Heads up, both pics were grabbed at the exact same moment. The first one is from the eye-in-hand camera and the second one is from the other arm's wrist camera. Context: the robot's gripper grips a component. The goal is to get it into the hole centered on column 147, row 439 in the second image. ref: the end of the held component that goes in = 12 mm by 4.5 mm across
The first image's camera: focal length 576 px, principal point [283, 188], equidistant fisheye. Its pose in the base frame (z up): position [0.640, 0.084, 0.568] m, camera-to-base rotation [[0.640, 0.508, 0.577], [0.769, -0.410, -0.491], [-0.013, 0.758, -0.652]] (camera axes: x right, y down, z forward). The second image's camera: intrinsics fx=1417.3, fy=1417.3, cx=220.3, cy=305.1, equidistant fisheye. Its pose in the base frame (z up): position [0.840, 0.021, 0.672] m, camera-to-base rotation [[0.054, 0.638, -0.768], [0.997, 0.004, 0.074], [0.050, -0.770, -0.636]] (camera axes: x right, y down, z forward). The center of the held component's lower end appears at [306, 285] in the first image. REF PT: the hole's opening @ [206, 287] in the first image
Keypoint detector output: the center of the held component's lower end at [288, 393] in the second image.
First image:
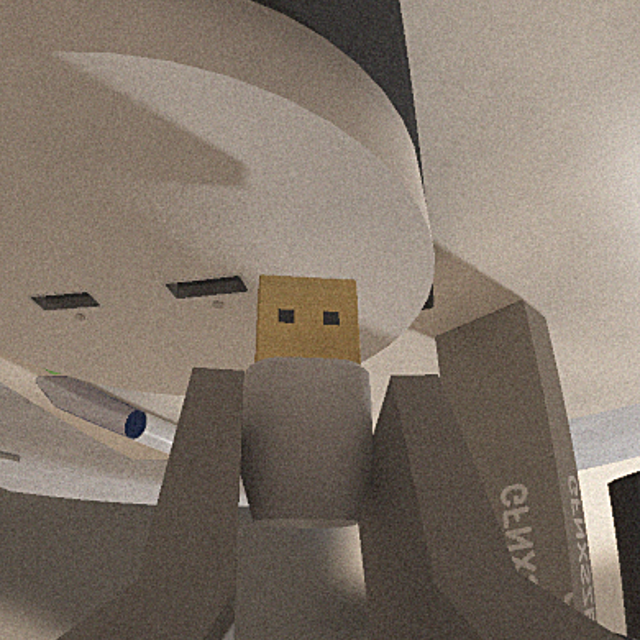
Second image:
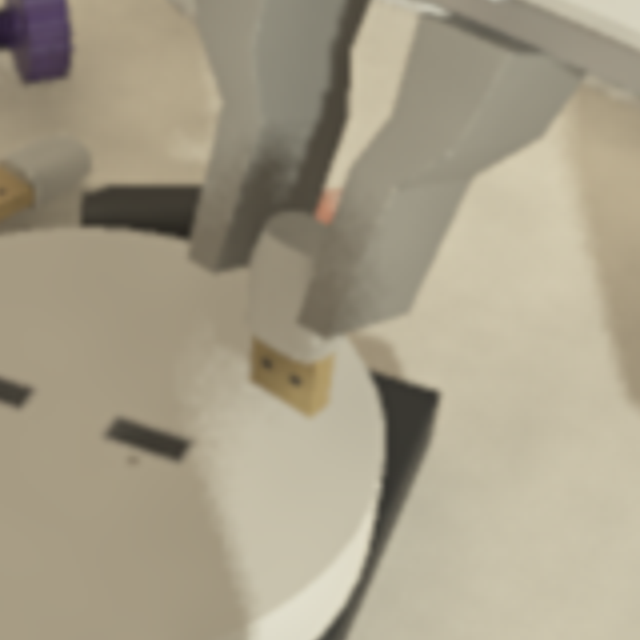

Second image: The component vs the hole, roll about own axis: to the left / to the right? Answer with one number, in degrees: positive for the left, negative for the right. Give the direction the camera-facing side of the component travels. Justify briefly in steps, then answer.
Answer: Across its leading end, its midline runs from [257, 374] to [320, 413]
Matched to the hole, that would run from [250, 381] to [326, 405]
So it's rolled about 19° to the left
Final answer: 19
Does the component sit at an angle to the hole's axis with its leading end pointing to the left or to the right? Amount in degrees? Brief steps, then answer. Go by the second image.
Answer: Leading end at [288, 393]
20 mm back along its center line: [299, 287]
If it were straight, that would be at [300, 287]
The difference has a component of 1.2 px to the left
At about 7.22 px/mm, that's 1.2 / 7.22 = 0.2 mm
Its rear end leans asin(0.2 / 20) = 1° that way, so its leading end points to the right
Final answer: 1 degree right
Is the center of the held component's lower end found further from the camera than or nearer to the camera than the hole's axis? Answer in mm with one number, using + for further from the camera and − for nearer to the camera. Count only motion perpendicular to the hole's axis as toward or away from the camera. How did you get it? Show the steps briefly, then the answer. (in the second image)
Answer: The second image: leading end at [288, 393], hole at [147, 439]
The first image: leading end at [306, 285], hole at [206, 287]
Let g be the gap along the axis, d the offset away from the second image's camera, and s the offset to the right in the second image
s ≈ 20.3 mm
In the second image it looks 7.2 mm out along the axis: 0.71 g + 0.71 d - 0.05 s = 7.2
In the first image it looks -1.5 mm out along the axis: 0.86 g - 0.37 d - 0.35 s = -1.5
Solving: g = 8.0 mm, d = 3.5 mm
Final answer: 3.5
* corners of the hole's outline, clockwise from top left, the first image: [164, 283], [239, 275], [248, 291], [176, 298]
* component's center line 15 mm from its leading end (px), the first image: [306, 398]
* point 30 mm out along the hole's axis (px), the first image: [189, 479]
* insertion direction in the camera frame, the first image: [0.01, -0.76, 0.65]
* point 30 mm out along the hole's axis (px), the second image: [151, 282]
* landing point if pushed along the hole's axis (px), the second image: [284, 431]
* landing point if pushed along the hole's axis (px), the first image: [305, 234]
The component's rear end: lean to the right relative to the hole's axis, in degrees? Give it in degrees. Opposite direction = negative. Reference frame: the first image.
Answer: 0
